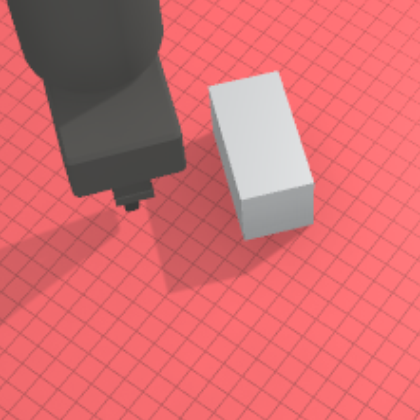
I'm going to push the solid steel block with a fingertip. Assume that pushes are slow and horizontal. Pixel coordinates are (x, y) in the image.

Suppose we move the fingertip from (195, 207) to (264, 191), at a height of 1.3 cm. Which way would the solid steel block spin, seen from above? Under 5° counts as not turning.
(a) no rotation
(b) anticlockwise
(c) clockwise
b
